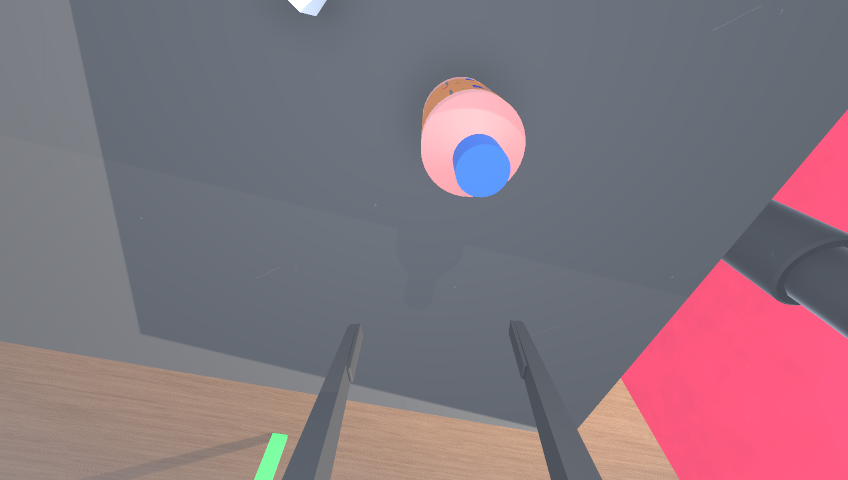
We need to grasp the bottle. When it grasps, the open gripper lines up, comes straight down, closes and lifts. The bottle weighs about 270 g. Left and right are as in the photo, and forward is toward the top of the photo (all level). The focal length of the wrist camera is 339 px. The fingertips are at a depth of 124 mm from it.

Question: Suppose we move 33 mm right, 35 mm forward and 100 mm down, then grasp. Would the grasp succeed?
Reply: Yes.

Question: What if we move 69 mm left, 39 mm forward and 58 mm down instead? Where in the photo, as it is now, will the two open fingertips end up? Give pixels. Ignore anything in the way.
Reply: (225, 174) and (342, 170)

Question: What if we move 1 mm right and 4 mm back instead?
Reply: (364, 337) and (509, 334)
